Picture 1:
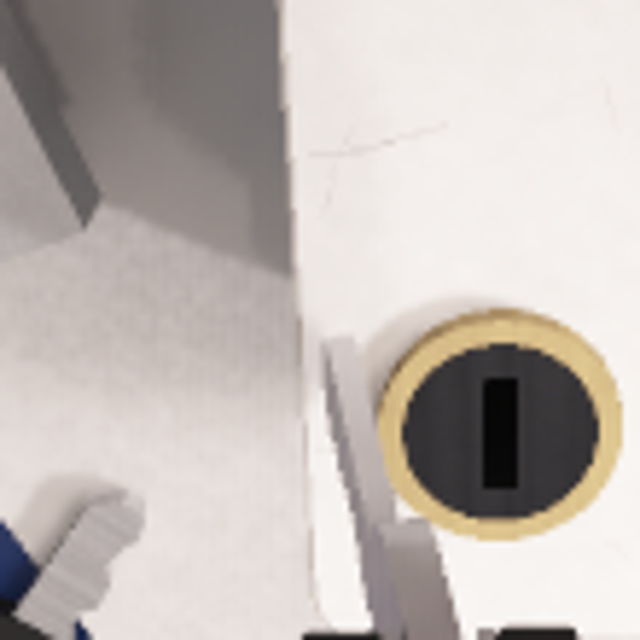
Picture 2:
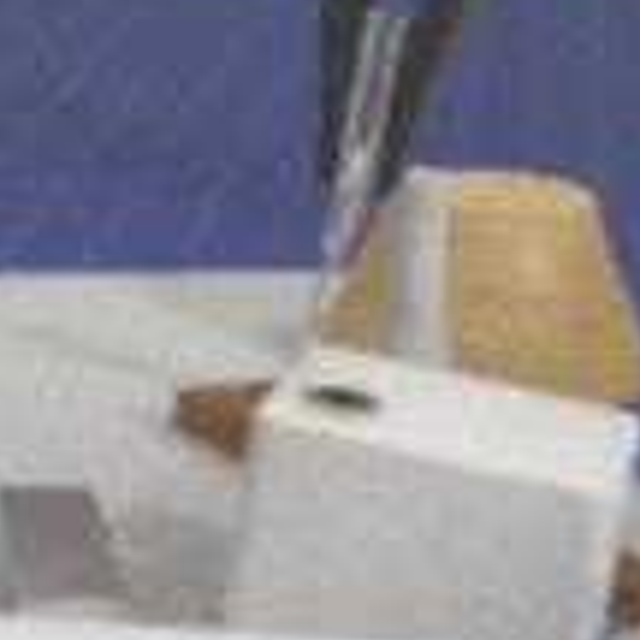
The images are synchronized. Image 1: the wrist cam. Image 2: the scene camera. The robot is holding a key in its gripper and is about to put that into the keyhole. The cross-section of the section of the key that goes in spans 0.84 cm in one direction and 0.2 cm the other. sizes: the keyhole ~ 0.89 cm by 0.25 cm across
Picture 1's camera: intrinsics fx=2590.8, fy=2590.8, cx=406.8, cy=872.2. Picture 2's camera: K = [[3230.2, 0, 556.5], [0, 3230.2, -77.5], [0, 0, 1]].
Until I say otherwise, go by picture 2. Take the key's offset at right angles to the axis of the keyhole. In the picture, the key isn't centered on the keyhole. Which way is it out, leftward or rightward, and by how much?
Leftward, 10.4 mm

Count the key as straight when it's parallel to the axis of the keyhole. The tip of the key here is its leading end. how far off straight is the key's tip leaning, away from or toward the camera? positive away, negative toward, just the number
+9°

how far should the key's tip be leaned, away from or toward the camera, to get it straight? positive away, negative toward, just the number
-9°

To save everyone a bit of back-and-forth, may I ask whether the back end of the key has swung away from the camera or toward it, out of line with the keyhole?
Toward

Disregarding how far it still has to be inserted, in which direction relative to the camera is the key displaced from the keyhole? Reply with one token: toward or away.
away

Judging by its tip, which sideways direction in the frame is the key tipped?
Left

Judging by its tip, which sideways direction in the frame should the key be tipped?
Right

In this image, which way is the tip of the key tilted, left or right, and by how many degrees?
Left, 7 degrees
